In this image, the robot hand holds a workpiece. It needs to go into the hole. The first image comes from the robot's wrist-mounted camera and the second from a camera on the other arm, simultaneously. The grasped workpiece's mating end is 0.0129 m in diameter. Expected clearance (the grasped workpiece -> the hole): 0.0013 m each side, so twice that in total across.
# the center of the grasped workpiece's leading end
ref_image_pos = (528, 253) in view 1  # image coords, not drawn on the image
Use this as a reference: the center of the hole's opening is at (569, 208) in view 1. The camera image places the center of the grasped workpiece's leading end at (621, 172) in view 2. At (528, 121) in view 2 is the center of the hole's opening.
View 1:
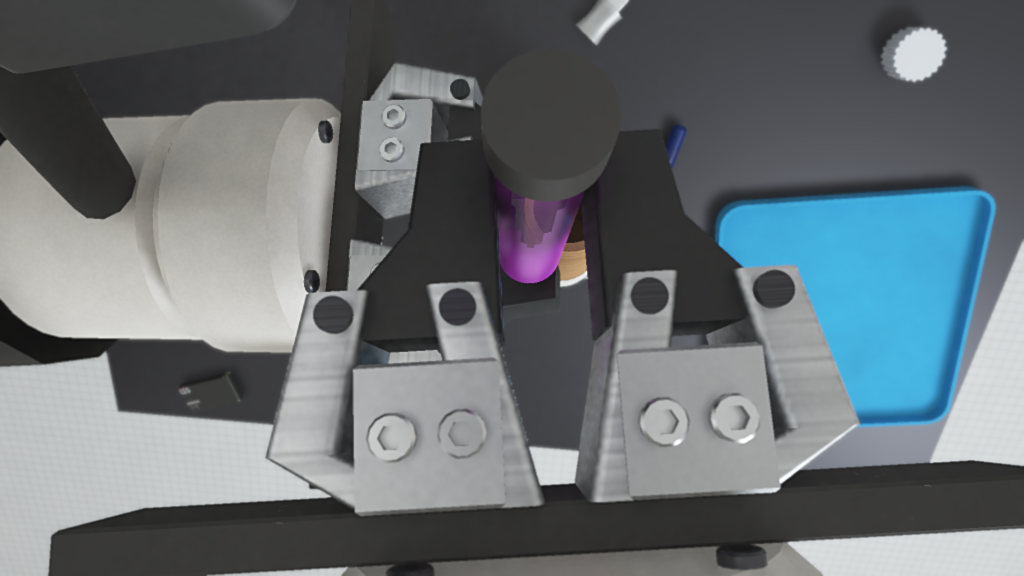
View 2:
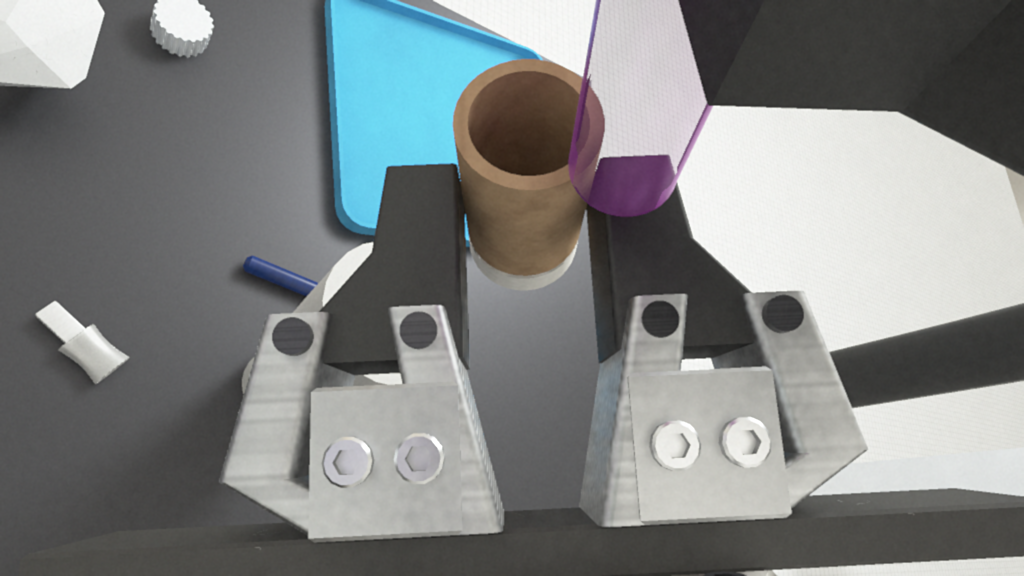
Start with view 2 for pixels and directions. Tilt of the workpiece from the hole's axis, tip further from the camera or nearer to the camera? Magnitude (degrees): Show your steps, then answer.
If it were straight, the workpiece would be seen about 31° from end-on
It's seen about 32° from end-on
Its back end leans 32 - 31 = 1° further from the camera, so its tip points nearer to the camera
=> Nearer, 1°
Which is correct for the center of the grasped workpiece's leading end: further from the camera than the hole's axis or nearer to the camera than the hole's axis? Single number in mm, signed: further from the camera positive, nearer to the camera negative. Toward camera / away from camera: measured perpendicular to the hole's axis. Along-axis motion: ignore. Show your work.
View 2: tip at (621, 172), hole at (528, 121)
View 1: tip at (528, 253), hole at (569, 208)
Let g be the gap along the axis, d the offset away from view 2's camera, and s the offset to the right in view 2
s ≈ 12.2 mm
In view 2 it looks -5.4 mm out along the axis: 0.56 g + 0.82 d - 0.11 s = -5.4
In view 1 it looks -6.1 mm across the axis (right is positive): 1.0 d - 0.03 s = -6.1
Solving: g = 1.1 mm, d = -5.7 mm
=> -5.7
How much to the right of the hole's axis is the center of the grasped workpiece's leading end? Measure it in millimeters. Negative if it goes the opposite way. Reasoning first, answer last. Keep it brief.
Tip at (621, 172), hole at (528, 121)
Gap along the axis ≈ 1.3 mm
Pushed straight in, it lands at (619, 177)
Its miss has a component of 98.9 px to the right
Scale that way ≈ 8.11 px/mm
Offset = 98.9 / 8.11 = 12.2 mm
=> 12.2
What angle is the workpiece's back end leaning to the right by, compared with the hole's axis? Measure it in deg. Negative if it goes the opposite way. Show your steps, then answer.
Tip at (621, 172)
20 mm back along its center line: (657, 57)
If it were straight, that would be at (657, 62)
The difference has a component of 0.1 px to the right
At about 11.1 px/mm, that's 0.1 / 11.1 = 0.0 mm
Its back end leans asin(0.0 / 20) = 0° that way
=> 0
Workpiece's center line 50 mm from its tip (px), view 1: (543, 163)
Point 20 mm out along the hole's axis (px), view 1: (577, 173)
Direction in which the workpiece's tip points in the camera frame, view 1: [-0.01, 0.19, 0.98]
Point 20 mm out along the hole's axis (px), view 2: (534, 3)
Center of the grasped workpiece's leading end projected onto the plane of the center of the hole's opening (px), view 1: (528, 255)
